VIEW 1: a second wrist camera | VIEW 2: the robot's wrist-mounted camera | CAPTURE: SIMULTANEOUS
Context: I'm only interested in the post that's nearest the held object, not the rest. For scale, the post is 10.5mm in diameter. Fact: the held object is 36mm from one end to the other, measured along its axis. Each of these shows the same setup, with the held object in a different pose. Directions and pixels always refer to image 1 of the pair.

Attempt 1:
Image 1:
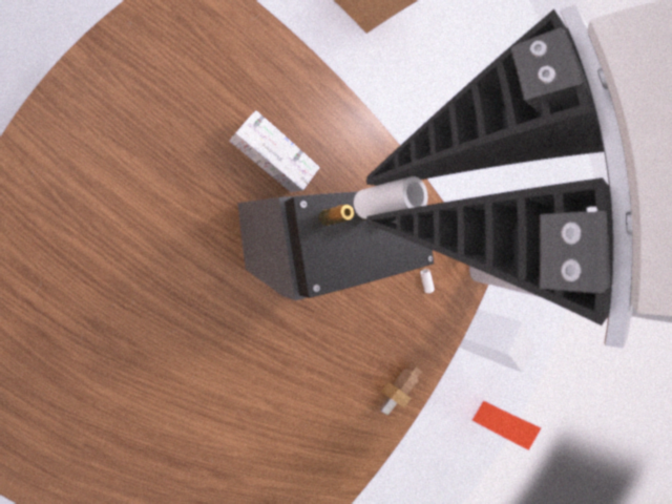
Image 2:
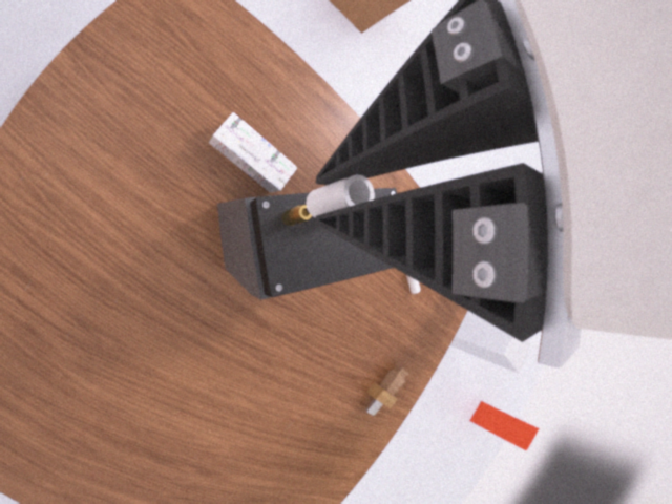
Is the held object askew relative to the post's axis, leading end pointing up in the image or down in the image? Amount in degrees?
2.0° up
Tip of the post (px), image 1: (347, 212)
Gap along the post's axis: 19.8 mm

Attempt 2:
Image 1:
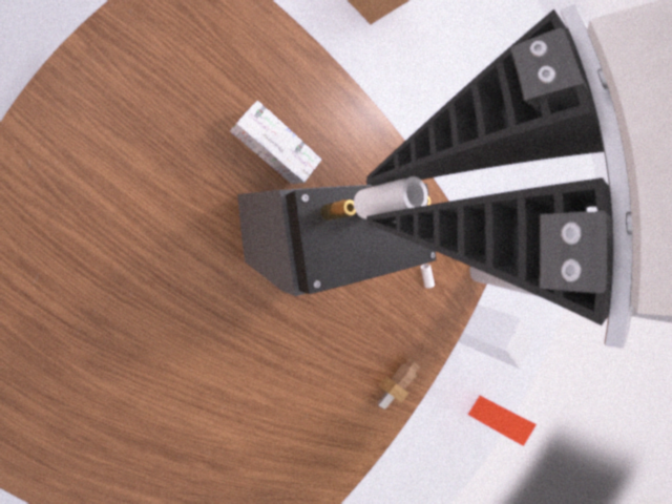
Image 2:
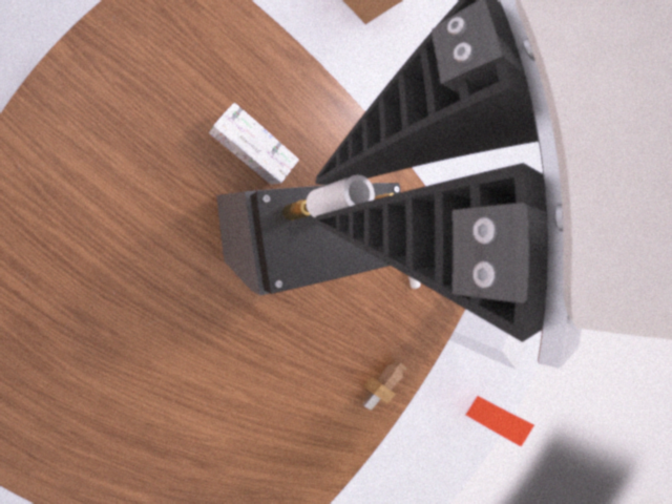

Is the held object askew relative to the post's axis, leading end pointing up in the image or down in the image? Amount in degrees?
0.0°
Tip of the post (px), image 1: (350, 207)
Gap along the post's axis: 14.7 mm

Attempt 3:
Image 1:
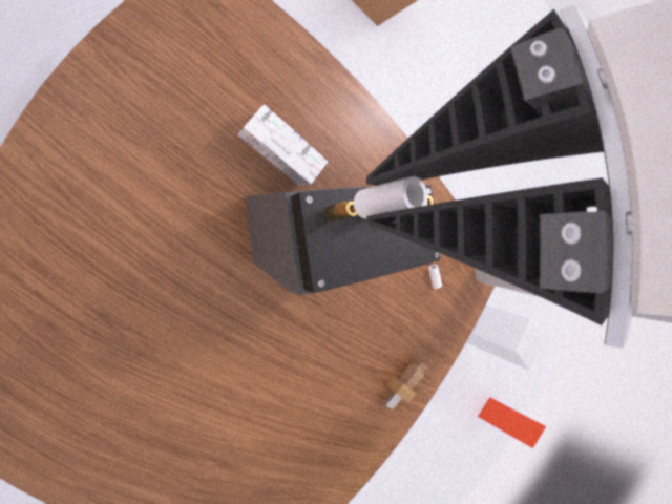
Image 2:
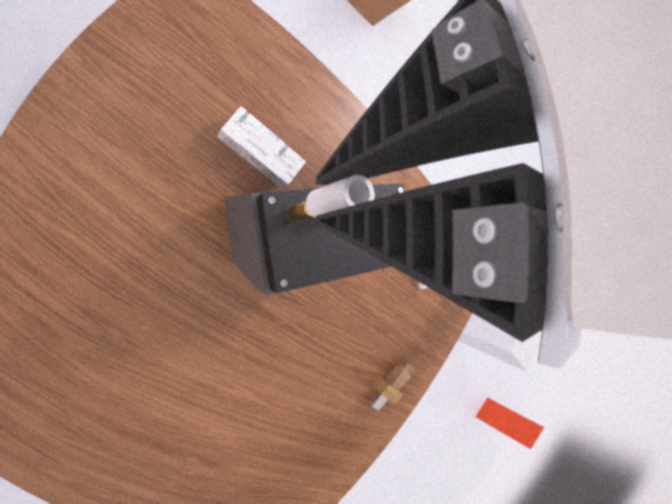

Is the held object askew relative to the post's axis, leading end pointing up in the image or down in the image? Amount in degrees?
0.9° up
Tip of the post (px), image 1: (352, 208)
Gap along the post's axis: 18.0 mm
